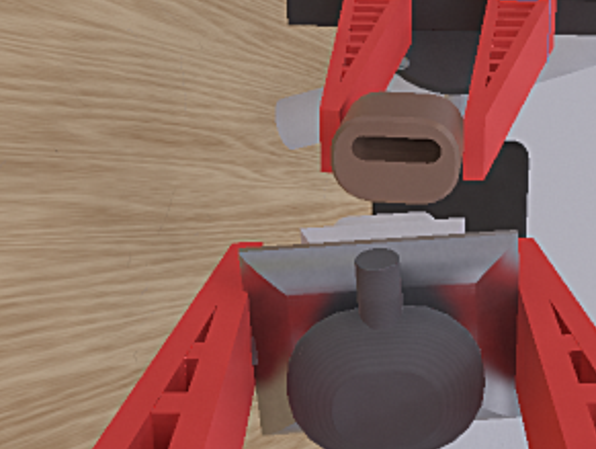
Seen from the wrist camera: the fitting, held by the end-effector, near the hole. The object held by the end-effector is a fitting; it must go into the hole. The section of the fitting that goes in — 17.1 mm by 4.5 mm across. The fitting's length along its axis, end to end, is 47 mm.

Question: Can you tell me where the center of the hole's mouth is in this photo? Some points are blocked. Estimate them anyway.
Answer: [396, 149]
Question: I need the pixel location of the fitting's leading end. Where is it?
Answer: [384, 226]
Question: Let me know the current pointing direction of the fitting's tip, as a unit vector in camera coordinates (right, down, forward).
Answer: [-0.05, -0.32, 0.94]
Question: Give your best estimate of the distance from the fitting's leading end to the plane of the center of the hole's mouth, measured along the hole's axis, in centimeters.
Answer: 3.0
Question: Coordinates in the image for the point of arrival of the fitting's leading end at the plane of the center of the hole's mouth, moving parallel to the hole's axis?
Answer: [408, 156]
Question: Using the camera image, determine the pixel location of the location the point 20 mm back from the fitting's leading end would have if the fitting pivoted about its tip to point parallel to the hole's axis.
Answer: [363, 288]
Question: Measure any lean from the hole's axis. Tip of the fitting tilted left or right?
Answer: Left
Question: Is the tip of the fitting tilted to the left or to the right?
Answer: The tip is tilted to the left.
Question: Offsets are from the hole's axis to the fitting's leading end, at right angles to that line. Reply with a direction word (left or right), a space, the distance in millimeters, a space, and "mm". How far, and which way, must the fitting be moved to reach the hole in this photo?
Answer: left 3 mm
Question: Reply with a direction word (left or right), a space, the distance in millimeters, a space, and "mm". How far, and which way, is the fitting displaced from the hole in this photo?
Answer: right 3 mm
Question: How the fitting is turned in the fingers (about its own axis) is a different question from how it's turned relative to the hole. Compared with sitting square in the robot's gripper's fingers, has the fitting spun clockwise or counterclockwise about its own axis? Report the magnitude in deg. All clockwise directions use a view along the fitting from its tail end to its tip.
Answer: 3.2° counterclockwise
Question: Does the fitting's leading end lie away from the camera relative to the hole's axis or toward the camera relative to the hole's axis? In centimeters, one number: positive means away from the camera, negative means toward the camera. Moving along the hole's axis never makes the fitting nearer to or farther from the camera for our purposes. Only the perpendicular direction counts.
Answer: 0.1
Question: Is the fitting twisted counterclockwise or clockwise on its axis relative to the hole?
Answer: Counterclockwise
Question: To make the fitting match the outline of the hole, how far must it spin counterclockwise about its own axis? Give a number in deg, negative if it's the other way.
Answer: -3.2
